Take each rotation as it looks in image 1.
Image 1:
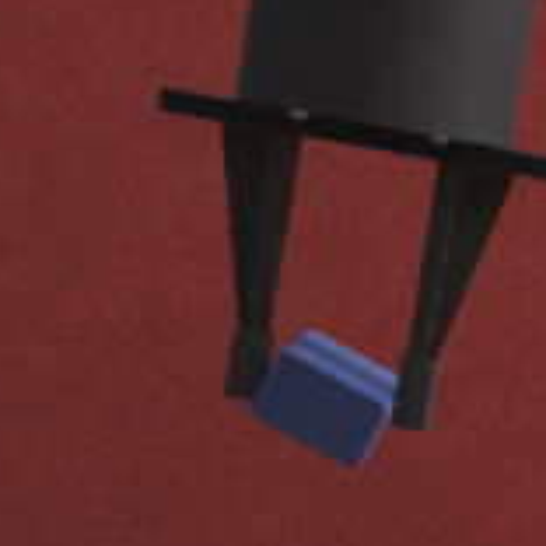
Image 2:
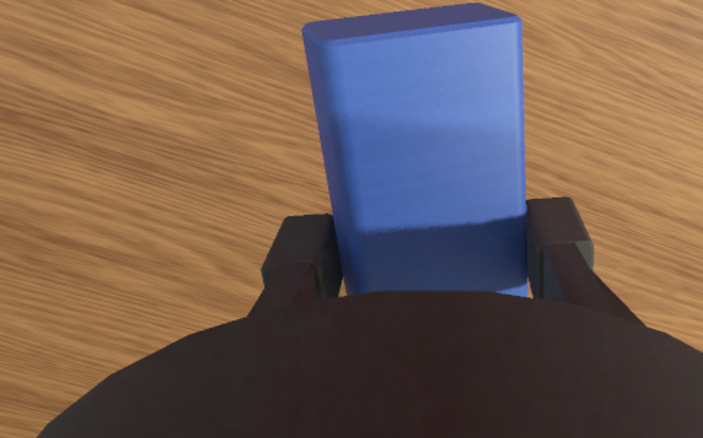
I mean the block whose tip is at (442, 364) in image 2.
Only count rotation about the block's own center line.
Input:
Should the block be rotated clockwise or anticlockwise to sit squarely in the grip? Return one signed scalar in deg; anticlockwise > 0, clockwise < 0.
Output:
19
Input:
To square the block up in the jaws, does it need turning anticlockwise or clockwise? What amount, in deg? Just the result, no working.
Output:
19° anticlockwise
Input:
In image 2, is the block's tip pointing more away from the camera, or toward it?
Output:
Away
